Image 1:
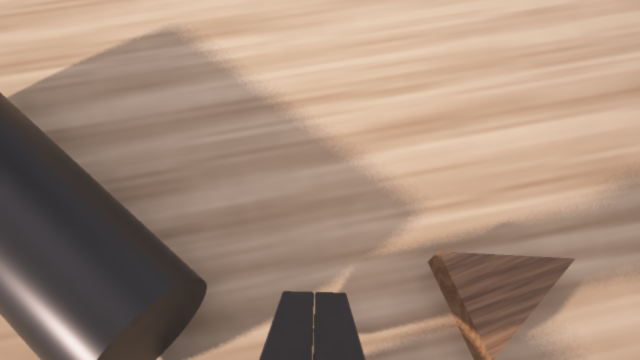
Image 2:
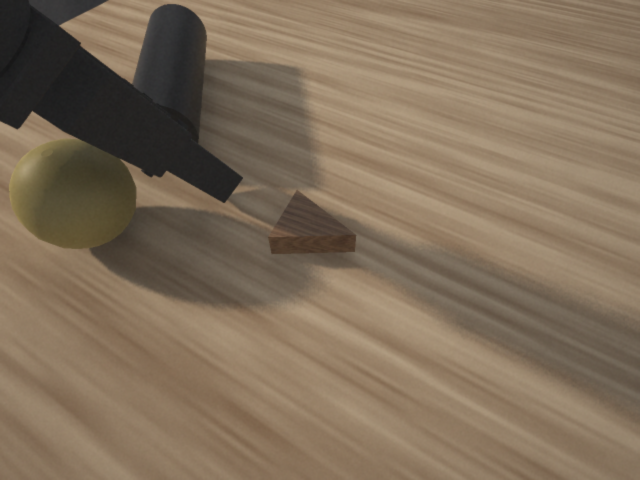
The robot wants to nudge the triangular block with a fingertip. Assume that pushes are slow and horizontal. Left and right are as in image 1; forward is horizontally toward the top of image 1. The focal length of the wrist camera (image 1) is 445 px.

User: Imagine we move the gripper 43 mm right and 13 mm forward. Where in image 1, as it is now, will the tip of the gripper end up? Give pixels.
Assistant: (456, 273)

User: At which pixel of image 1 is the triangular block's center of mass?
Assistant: (493, 292)

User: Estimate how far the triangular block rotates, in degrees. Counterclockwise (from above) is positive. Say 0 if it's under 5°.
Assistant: -21

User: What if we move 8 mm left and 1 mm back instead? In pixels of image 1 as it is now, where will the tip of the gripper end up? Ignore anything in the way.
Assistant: (287, 322)

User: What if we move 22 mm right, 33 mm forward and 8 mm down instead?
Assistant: (379, 218)

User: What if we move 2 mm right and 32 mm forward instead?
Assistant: (320, 214)
